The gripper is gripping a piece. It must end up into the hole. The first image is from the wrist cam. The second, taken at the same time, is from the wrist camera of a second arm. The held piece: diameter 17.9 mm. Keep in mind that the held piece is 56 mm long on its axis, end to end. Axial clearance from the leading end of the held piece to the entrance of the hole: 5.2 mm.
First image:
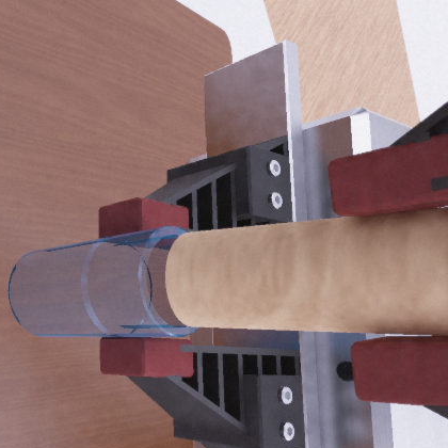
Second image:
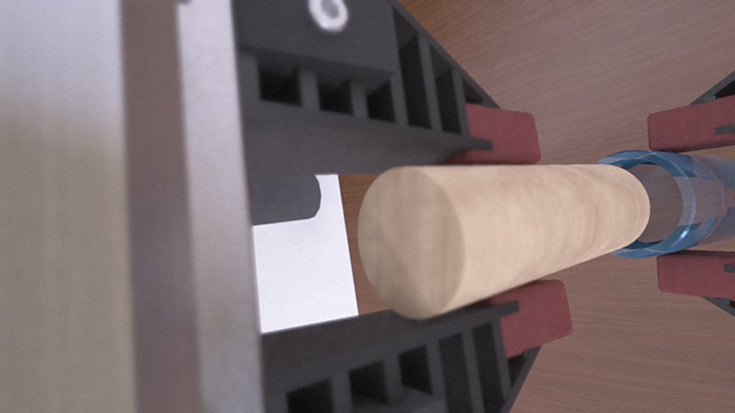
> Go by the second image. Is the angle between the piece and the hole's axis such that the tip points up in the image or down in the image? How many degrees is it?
3° up
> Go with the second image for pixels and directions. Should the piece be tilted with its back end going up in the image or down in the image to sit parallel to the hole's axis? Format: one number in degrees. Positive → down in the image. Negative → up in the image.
-3
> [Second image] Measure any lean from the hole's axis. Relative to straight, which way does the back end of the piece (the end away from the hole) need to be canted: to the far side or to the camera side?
Far side
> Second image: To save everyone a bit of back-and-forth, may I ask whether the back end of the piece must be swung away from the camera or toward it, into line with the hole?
Away
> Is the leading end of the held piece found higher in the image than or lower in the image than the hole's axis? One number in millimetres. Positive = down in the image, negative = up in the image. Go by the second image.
+0.4
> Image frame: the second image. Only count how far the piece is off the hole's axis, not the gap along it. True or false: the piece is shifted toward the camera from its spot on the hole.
False
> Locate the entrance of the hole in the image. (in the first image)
[178, 280]
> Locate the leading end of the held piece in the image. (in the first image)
[191, 279]
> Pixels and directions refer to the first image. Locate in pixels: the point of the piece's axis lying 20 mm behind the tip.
[312, 275]
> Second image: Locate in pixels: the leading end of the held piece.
[598, 207]
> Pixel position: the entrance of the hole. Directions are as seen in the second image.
[628, 204]
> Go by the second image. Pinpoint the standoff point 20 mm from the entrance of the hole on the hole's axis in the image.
[573, 207]
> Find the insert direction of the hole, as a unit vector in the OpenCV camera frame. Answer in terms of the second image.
[0.85, -0.03, 0.53]
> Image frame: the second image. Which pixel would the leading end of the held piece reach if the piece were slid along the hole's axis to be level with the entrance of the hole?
[611, 206]
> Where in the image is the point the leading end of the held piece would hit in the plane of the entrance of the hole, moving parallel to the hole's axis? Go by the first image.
[167, 281]
